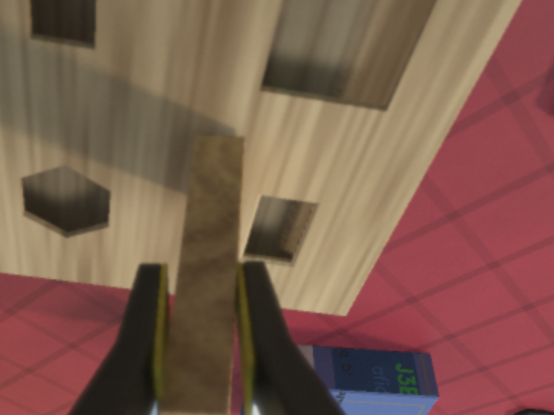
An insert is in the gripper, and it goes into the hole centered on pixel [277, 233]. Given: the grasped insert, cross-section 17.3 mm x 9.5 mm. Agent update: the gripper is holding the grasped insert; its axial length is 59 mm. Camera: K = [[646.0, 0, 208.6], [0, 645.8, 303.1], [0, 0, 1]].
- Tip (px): x=220, y=170
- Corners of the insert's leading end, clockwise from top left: x=195, y=135, x=244, y=136, x=242, y=201, x=198, y=199
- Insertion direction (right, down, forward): [0.03, -0.79, 0.61]
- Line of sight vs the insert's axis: 42°
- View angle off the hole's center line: 46°
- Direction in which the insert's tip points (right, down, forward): [0.07, -0.81, 0.59]
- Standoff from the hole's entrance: 0.6 mm
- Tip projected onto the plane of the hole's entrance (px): x=220, y=168
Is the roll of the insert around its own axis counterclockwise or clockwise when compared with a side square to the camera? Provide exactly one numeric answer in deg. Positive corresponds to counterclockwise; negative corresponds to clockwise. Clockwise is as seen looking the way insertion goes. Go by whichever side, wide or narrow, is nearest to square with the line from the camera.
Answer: 4
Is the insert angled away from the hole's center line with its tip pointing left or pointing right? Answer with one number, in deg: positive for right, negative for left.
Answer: 2
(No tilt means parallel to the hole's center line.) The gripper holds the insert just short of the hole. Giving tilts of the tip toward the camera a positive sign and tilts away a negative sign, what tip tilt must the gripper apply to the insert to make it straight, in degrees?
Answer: -2°
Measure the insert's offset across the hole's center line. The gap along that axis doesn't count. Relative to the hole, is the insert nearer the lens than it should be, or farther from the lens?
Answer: Nearer
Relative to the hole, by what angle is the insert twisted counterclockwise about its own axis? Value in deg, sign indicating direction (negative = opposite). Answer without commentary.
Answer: 10
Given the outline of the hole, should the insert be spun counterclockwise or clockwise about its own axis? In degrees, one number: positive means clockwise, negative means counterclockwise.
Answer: 10
